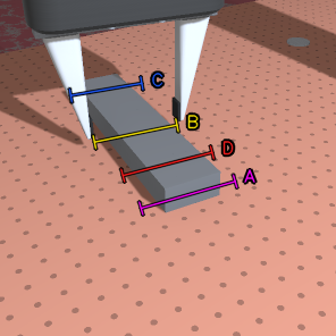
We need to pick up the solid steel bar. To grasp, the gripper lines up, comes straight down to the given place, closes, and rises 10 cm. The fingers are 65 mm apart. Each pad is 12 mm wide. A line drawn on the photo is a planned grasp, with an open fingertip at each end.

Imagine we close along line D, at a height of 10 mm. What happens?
It swings in the fingers, since they grip too far from its center of mass.
